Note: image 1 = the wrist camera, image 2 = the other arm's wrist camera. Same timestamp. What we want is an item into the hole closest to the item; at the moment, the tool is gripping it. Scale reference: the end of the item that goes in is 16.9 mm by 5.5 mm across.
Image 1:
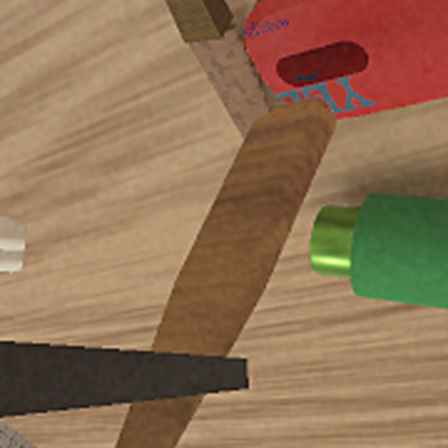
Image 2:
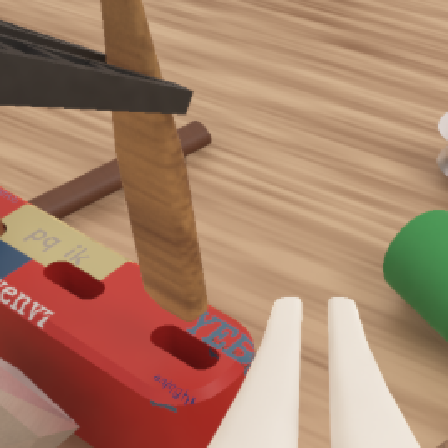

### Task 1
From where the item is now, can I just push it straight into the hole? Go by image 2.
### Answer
Yes. It's lined up and straight, so guide it straight in.
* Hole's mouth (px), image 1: (321, 64)
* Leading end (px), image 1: (300, 108)
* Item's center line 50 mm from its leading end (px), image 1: (192, 342)
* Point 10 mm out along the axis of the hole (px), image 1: (303, 104)
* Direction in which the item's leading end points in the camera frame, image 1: [0.38, -0.81, 0.44]
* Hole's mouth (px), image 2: (184, 346)
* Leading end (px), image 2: (178, 310)
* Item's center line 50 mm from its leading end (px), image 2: (141, 110)
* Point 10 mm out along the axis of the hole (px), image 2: (178, 313)
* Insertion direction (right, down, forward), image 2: [0.04, 0.78, 0.63]
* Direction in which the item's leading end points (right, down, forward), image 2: [0.04, 0.77, 0.63]
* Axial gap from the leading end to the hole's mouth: 11 mm
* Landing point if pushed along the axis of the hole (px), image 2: (184, 346)
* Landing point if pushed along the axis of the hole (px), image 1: (320, 65)
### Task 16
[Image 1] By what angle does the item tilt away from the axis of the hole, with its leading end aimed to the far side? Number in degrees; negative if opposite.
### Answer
0.2
